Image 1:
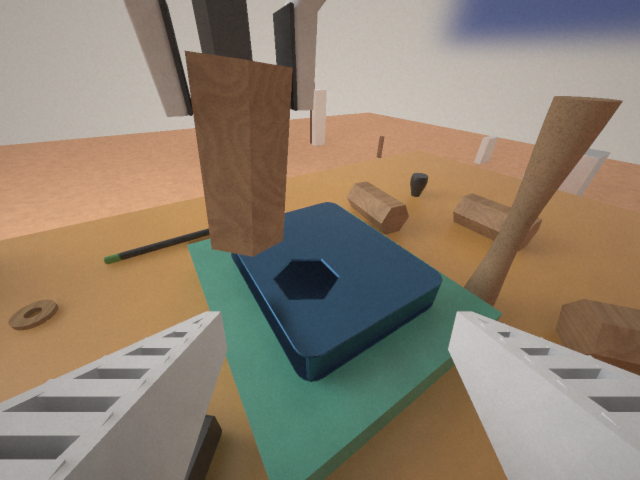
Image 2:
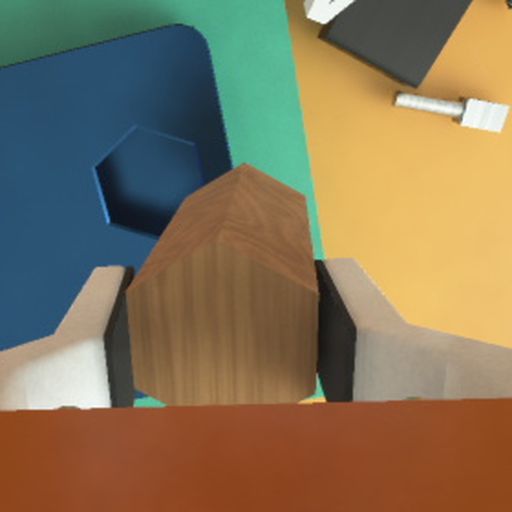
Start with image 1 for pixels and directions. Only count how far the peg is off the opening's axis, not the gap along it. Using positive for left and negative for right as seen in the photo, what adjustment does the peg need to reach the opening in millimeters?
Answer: -31.8 mm

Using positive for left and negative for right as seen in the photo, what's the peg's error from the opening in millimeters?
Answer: +31.8 mm

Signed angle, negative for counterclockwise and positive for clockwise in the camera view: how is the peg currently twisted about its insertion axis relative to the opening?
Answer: 10°

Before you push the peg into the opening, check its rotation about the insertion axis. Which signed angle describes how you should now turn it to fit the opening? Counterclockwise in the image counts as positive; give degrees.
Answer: +10°

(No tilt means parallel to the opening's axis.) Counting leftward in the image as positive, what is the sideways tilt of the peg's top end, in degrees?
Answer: -6°

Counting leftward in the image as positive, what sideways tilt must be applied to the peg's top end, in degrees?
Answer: 6°
